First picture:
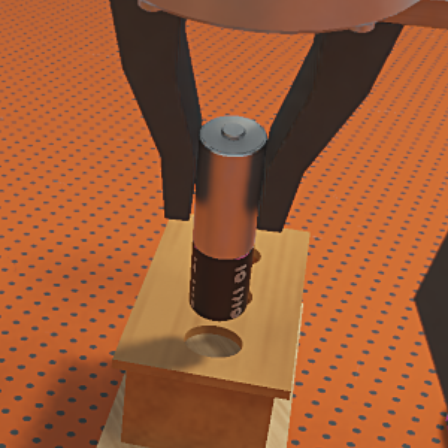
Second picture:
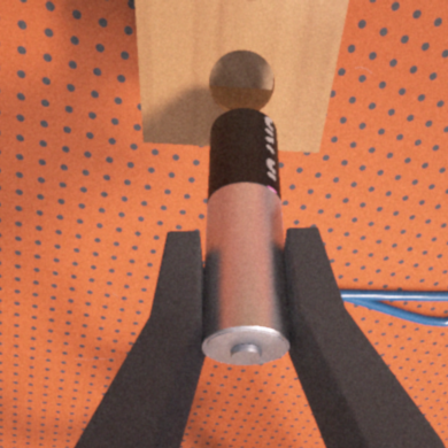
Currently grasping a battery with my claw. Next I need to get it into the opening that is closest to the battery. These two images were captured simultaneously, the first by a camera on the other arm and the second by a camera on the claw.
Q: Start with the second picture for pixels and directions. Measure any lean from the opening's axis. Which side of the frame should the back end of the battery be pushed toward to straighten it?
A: Right

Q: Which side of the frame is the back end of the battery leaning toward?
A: Left

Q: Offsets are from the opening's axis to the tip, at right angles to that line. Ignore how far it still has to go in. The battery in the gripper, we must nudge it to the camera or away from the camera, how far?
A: To the camera, 5.0 mm.

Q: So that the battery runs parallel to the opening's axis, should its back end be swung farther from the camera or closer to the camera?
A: Closer

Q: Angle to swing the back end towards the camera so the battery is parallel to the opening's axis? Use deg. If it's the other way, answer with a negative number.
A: 15

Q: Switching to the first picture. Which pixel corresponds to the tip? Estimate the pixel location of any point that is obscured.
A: (218, 301)

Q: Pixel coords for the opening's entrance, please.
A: (213, 341)

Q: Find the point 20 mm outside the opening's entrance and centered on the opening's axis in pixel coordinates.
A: (222, 273)

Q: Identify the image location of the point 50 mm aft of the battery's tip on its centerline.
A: (233, 134)

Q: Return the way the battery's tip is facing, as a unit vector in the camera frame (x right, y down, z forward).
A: [0.03, 0.70, 0.72]

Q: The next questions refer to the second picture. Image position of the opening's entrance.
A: (241, 84)

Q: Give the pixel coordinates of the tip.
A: (243, 134)

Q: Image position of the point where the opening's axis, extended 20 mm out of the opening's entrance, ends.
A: (246, 122)

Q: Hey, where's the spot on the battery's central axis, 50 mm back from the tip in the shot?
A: (245, 349)

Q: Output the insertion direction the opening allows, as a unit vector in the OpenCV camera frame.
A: [-0.06, -0.66, 0.75]

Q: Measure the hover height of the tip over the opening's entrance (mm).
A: 15.0 mm

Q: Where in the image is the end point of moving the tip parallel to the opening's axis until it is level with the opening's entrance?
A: (240, 105)

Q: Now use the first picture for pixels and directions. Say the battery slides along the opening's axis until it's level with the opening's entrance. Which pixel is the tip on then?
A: (211, 351)
